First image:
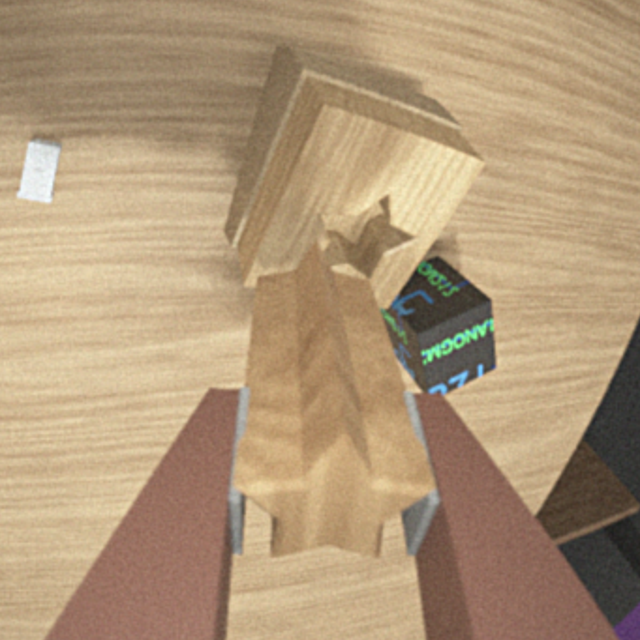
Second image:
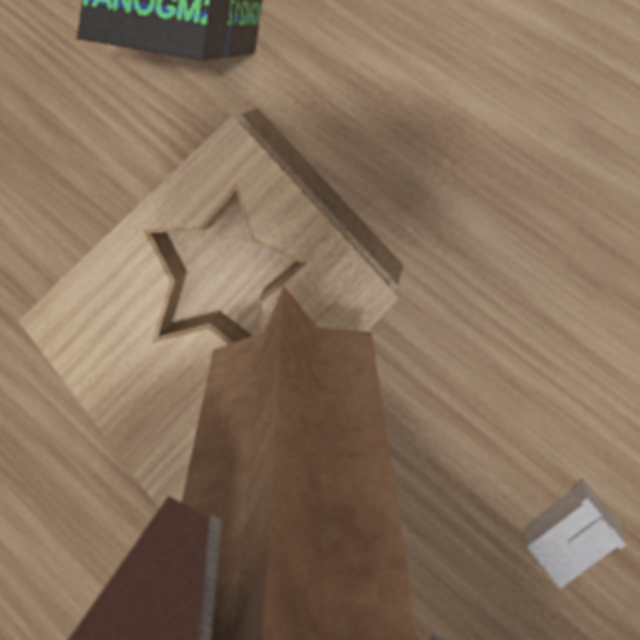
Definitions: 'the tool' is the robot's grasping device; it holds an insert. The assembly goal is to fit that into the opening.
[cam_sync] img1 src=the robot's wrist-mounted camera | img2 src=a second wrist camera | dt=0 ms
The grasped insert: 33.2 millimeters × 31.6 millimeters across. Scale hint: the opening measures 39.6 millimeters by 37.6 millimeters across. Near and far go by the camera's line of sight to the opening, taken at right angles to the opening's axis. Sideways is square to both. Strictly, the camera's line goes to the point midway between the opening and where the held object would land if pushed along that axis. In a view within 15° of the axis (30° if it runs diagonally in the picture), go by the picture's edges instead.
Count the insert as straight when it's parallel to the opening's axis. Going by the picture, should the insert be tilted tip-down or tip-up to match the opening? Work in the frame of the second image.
tip-down

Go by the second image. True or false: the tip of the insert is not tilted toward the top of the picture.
False

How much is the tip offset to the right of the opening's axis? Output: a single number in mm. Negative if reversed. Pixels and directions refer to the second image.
19.6

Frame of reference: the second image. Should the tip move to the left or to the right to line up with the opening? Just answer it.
left

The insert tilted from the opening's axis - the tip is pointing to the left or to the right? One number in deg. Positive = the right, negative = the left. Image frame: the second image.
0.0

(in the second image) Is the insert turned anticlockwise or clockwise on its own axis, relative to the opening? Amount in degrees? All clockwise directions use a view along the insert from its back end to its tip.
17.6 deg anticlockwise

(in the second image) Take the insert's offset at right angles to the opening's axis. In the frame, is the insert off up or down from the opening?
down

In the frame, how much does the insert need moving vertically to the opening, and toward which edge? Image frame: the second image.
13.9 mm, toward the top edge
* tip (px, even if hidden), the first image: (312, 292)
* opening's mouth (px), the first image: (362, 241)
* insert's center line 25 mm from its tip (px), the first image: (316, 333)
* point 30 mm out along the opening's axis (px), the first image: (389, 302)
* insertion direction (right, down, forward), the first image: [-0.15, -0.77, 0.62]
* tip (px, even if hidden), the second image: (295, 361)
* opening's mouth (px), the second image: (218, 274)
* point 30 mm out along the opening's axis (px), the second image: (201, 291)
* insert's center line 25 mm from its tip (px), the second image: (293, 452)
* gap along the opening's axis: 26.0 mm
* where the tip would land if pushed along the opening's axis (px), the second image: (297, 337)
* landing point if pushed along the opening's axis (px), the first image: (296, 239)

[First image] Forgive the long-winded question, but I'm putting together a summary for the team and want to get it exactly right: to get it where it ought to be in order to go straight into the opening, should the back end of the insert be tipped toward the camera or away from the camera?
Away
